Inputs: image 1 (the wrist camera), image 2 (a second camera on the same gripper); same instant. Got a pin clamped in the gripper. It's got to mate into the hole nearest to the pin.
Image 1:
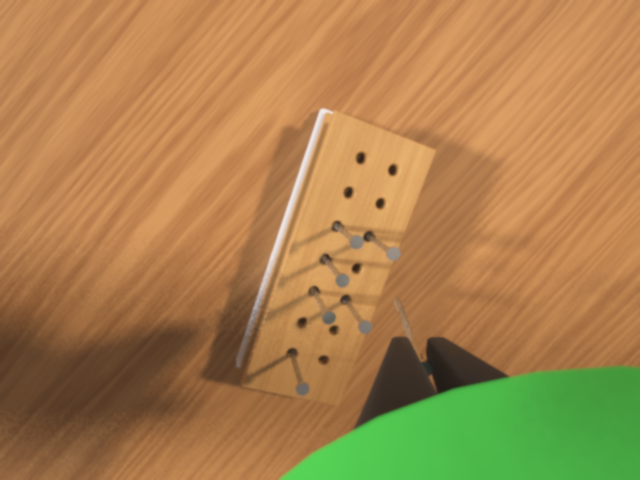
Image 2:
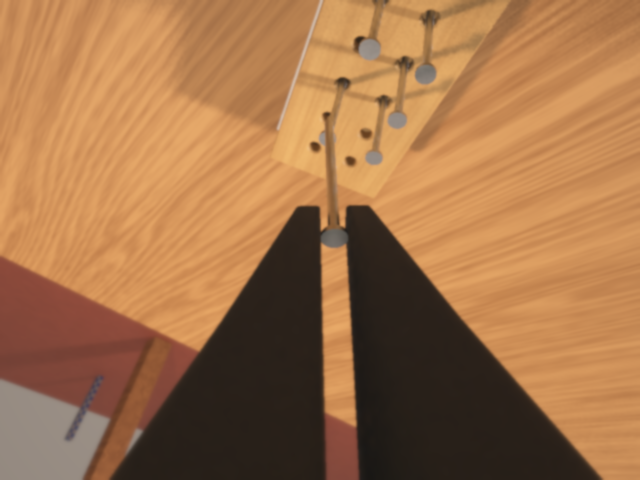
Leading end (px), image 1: (395, 296)
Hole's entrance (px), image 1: (357, 269)
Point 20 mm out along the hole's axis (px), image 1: (374, 285)
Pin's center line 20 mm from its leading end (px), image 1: (407, 328)
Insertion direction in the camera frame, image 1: [-0.20, -0.23, 0.95]
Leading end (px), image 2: (328, 116)
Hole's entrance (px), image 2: (360, 44)
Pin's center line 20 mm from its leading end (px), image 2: (331, 170)
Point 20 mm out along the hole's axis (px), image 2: (349, 86)
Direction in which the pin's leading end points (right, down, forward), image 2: [-0.01, -0.72, 0.69]
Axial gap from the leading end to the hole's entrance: 32.0 mm
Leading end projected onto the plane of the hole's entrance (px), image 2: (349, 45)
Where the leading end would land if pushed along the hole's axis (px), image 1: (365, 267)

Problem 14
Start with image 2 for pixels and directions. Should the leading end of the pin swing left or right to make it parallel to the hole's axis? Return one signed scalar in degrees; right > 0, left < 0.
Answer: 10

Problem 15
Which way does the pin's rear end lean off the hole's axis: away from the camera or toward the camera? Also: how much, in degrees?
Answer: 8° toward

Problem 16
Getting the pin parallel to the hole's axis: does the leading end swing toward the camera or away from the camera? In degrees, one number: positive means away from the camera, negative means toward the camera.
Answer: -8

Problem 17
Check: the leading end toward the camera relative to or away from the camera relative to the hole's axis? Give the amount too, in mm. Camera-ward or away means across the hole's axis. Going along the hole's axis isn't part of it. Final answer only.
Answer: 1.1 mm away

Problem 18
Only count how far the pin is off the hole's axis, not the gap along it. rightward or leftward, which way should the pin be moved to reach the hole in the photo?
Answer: rightward

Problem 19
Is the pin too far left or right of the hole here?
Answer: left
